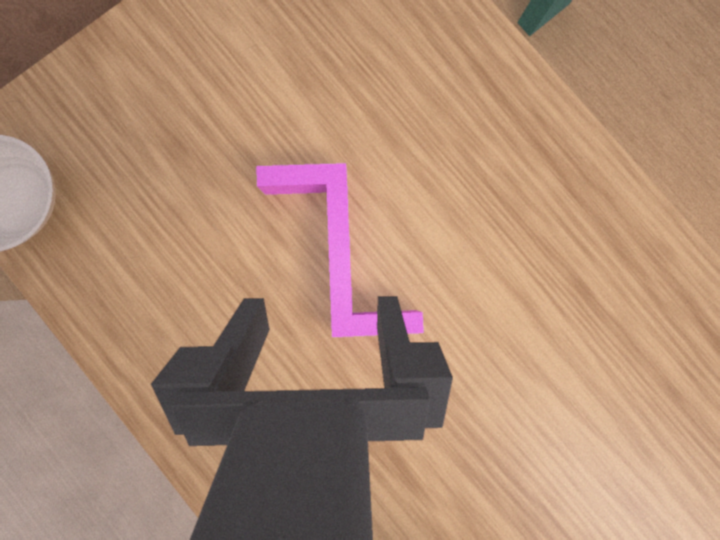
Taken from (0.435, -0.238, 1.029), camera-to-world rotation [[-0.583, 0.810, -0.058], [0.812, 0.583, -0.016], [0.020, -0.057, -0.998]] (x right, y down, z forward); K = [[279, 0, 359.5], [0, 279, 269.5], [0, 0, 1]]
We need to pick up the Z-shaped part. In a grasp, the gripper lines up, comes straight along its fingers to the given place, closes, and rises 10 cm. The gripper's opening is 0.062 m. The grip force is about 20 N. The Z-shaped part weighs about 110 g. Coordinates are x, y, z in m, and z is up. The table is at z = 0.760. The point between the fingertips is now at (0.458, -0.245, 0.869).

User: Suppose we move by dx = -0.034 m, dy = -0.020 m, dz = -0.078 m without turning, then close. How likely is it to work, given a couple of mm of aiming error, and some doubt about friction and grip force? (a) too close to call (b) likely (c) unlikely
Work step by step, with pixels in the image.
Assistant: Open fingertips: (301, 257) and (373, 256)
Their height above the table: 0.030 m
Way in: clear.
Between the pads: nothing. They close 0.002 m short of it.
Answer: c

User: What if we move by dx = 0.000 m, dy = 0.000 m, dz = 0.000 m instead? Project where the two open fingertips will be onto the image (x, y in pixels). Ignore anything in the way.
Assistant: (267, 312) and (376, 310)

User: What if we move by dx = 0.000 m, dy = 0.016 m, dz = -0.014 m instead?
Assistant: (295, 324) and (395, 323)
